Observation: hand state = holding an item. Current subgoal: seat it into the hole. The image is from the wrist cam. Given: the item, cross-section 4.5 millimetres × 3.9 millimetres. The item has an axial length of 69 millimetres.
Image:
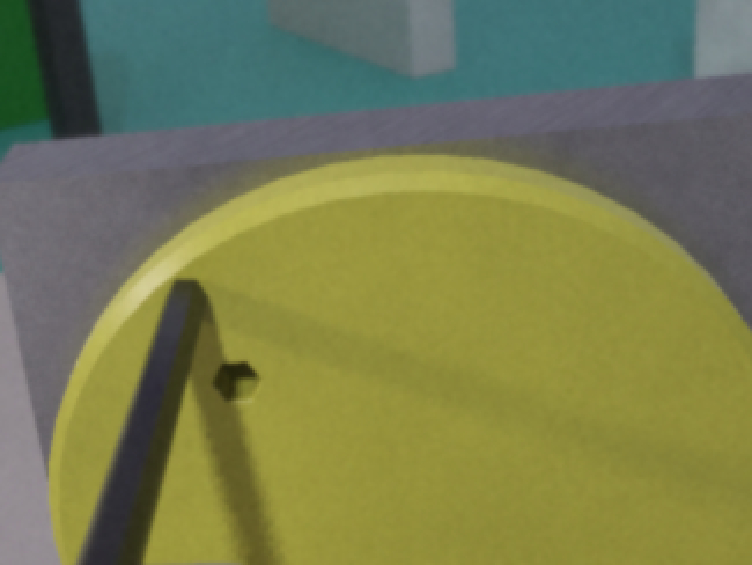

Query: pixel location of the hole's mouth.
(237, 382)
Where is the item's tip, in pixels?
(187, 296)
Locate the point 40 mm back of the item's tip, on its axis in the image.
(133, 481)
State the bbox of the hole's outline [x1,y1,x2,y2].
[213, 362, 260, 401]
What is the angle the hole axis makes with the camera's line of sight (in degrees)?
29.2°
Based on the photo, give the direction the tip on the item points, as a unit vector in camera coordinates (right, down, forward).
[0.08, -0.34, 0.94]
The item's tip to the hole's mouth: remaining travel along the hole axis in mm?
0.3 mm
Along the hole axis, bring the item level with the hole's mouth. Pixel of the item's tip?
(187, 294)
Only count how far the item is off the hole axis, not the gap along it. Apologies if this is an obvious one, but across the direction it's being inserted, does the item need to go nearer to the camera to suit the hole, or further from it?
further
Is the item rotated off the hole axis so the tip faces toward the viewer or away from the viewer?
Away
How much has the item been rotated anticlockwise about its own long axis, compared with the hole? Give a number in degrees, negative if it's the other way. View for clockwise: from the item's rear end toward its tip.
-3.2
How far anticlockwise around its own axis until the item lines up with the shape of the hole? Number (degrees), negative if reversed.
+3.2
